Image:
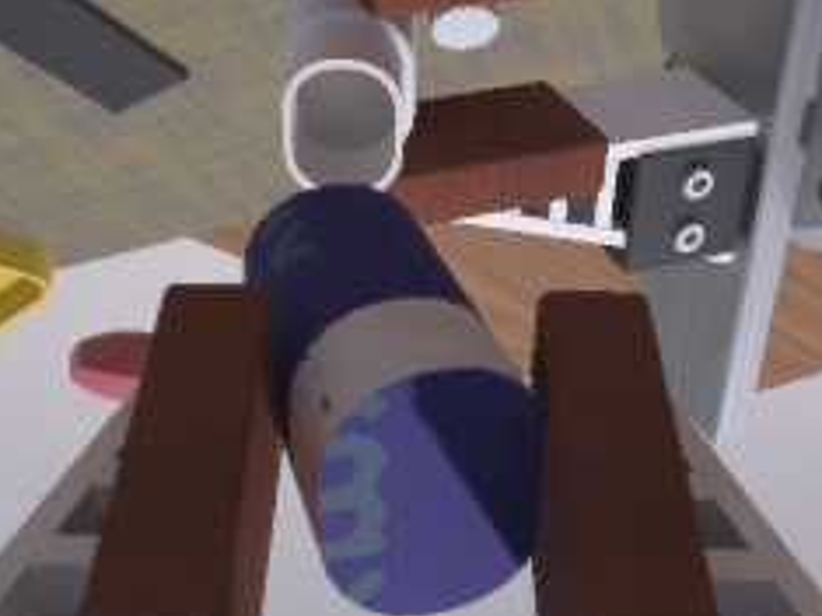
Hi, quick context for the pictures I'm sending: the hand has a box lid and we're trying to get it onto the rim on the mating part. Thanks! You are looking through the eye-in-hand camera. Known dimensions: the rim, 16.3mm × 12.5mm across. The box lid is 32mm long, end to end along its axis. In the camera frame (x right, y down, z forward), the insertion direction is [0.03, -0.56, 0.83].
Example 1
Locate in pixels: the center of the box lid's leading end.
(334, 287)

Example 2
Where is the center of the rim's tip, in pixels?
(343, 131)

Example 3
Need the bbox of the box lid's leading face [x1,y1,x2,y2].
[242, 182, 422, 385]

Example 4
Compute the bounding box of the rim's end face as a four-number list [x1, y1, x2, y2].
[282, 59, 403, 199]

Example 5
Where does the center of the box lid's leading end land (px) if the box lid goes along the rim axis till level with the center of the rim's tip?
(348, 152)

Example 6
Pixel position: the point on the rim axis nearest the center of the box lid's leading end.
(328, 264)

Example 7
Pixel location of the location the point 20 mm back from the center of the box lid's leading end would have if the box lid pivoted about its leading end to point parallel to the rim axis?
(319, 435)

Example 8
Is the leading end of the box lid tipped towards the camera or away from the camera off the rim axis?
Away

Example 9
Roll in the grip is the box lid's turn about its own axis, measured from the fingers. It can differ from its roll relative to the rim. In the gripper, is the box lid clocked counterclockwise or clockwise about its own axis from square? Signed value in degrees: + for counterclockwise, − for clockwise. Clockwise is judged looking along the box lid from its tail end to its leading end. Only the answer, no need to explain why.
+1

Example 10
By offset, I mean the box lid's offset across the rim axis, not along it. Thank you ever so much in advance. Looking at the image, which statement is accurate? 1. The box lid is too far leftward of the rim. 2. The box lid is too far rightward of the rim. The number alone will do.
2

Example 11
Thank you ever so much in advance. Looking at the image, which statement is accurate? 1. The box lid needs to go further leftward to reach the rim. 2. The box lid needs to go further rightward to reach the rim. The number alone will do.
1

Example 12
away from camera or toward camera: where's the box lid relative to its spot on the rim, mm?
away from camera, 2.4 mm

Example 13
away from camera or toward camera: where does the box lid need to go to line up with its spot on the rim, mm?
toward camera, 2.4 mm
